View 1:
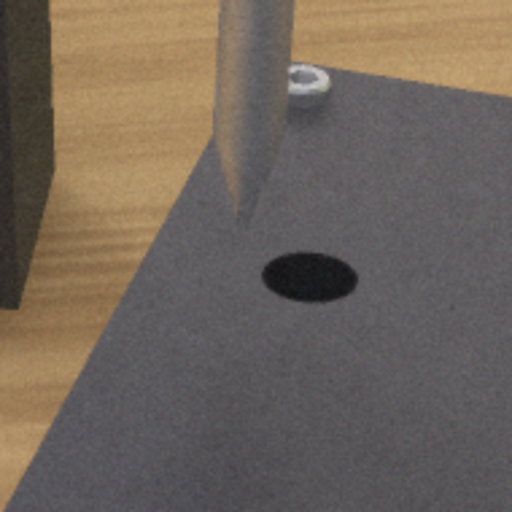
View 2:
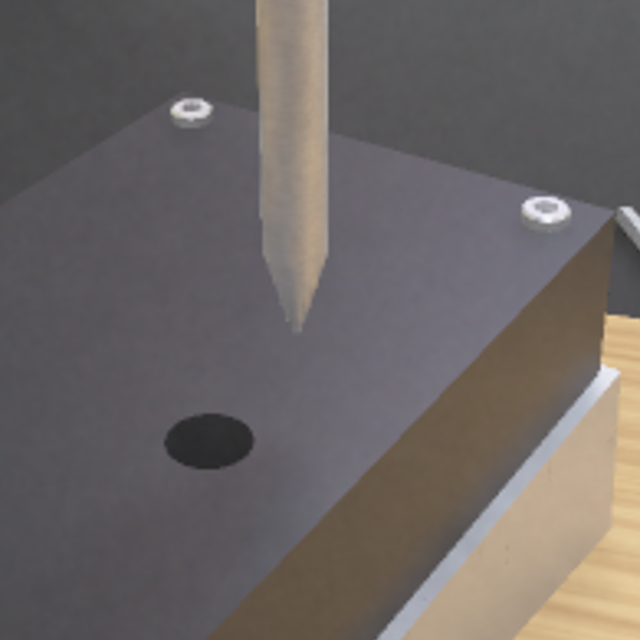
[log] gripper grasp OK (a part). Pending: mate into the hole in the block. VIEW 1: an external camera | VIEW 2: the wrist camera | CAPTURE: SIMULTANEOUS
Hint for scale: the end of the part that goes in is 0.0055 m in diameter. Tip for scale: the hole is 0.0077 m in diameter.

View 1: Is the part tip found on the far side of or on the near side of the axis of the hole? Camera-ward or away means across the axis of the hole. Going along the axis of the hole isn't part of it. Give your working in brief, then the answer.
View 1: tip at (242, 225), hole at (309, 277)
View 2: tip at (296, 331), hole at (209, 440)
Let g be the gap along the axis, d the offset away from view 1's camera, and s the offset to the right in view 1
s ≈ -5.5 mm
In view 1 it looks 3.5 mm out along the axis: 0.86 g + 0.52 d + 0.01 s = 3.5
In view 2 it looks 8.9 mm out along the axis: 0.79 g - 0.56 d + 0.27 s = 8.9
Solving: g = 8.3 mm, d = -6.9 mm
Final answer: Near side

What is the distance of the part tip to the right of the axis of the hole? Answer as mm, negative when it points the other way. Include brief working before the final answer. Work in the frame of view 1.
Tip at (242, 225), hole at (309, 277)
Gap along the axis ≈ 8.3 mm
Pushed straight in, it lands at (236, 319)
Its miss has a component of 69.7 px left
Scale that way ≈ 12.73 px/mm
Offset = 69.7 / 12.73 = 5.5 mm
Final answer: -5.5

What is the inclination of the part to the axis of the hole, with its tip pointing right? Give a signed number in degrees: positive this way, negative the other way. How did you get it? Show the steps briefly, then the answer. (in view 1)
Tip at (242, 225)
10 mm back along its center line: (250, 108)
If it were straight, that would be at (250, 108)
The difference has a component of 0.0 px left
At about 13.48 px/mm, that's 0.0 / 13.48 = 0.0 mm
Its rear end leans asin(0.0 / 10) = 0° that way
Final answer: 0

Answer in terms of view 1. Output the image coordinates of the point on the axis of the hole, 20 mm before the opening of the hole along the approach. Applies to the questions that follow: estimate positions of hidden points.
(328, 49)

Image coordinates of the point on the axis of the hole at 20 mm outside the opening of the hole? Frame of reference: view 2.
(199, 241)

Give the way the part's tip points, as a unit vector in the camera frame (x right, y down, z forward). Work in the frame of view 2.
[0.05, 0.87, 0.50]

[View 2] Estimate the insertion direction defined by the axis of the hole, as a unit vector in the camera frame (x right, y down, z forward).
[0.05, 0.87, 0.50]

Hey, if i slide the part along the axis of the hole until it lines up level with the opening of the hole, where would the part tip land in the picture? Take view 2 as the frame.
(297, 409)
